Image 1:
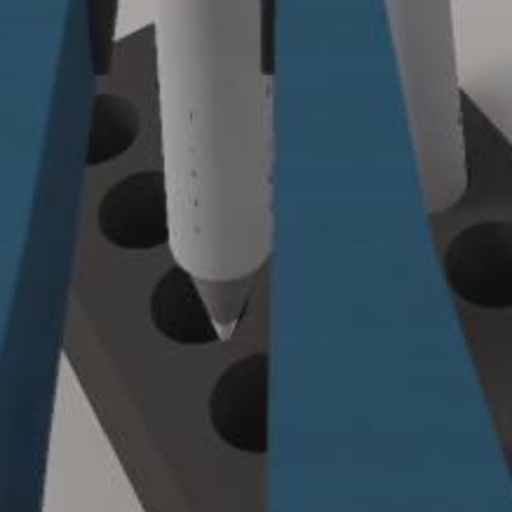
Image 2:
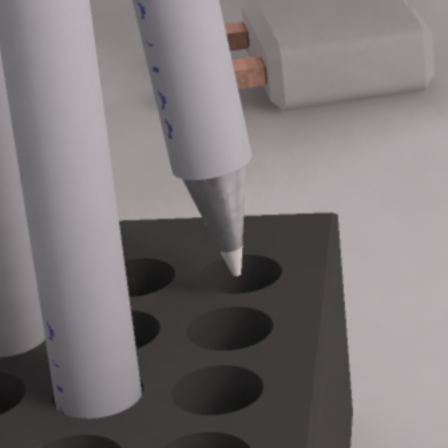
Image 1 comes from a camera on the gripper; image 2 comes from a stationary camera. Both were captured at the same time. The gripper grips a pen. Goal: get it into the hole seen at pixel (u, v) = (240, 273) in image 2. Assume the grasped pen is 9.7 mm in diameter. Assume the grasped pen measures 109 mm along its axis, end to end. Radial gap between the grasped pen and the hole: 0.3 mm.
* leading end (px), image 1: x=225, y=336
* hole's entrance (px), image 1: x=262, y=401
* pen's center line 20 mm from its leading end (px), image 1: x=220, y=198
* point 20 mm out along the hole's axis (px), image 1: x=233, y=270
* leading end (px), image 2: x=236, y=274
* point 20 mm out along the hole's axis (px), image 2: x=225, y=128
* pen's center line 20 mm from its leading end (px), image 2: x=202, y=122
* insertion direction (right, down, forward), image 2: [0.09, 0.91, 0.40]
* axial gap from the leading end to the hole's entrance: 3.2 mm
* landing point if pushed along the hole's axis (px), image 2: x=239, y=297
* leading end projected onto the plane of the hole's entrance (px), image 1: x=230, y=355

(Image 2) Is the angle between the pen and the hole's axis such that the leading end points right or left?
right

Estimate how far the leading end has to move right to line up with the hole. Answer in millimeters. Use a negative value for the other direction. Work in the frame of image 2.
0.5

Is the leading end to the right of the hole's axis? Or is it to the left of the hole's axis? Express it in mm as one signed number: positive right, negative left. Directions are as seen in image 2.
-0.5

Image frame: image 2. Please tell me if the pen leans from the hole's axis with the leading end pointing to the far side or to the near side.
near side

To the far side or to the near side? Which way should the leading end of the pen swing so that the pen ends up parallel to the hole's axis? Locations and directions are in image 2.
far side

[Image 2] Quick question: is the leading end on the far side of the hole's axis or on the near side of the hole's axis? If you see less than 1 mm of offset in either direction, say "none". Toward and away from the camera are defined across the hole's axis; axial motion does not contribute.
near side
